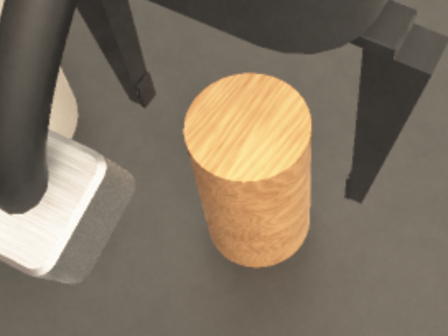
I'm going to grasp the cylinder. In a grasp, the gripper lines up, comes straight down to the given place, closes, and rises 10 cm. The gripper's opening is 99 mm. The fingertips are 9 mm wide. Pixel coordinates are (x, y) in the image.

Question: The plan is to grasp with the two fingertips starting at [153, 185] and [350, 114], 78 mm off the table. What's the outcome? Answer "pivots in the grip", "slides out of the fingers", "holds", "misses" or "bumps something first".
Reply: holds
